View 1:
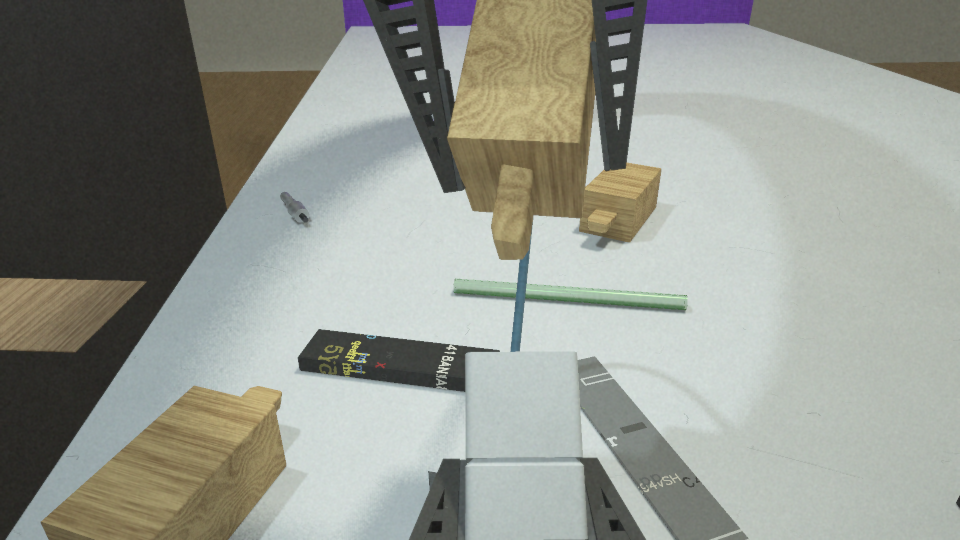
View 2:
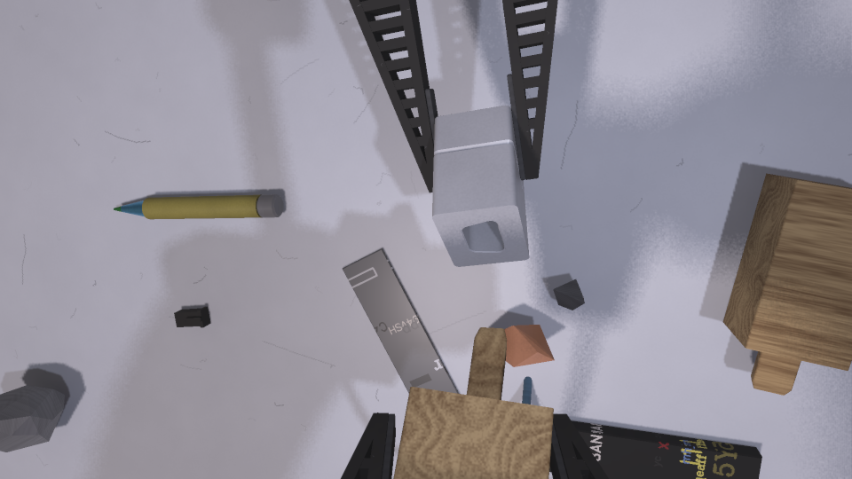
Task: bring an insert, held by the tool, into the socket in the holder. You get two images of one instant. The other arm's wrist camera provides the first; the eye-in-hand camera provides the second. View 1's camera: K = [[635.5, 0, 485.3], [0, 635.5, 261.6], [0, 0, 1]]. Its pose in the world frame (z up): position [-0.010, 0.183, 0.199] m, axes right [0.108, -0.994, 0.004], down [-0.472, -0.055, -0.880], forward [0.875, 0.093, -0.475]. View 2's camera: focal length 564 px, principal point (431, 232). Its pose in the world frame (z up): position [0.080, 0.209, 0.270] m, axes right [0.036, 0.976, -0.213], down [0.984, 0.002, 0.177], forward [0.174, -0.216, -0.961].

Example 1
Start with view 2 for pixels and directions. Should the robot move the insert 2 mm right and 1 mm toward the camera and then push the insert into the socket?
No. That move goes the wrong way. Tilt the insert's rear end 9° right and 4° toward the camera, pivoting on its tip. Roll it 9° counterclockwise, as seen from its rear end. Shift the insert 2 mm left and 1 mm toward the camera. Then guide it straight in.
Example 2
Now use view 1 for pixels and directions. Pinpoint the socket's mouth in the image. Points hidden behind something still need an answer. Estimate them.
(518, 365)
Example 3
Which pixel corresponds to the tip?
(509, 250)
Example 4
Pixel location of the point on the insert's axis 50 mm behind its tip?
(533, 94)
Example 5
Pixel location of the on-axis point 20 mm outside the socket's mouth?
(516, 286)
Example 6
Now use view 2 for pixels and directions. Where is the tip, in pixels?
(492, 334)
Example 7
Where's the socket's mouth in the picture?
(483, 238)
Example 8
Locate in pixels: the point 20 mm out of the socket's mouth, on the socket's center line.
(485, 299)
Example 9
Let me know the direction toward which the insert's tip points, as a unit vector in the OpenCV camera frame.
[0.17, -0.88, 0.44]
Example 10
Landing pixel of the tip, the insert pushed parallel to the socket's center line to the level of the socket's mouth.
(488, 240)
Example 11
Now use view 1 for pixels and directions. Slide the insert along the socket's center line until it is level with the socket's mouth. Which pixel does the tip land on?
(511, 366)
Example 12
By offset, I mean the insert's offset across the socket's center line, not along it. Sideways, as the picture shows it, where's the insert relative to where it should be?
Too far left
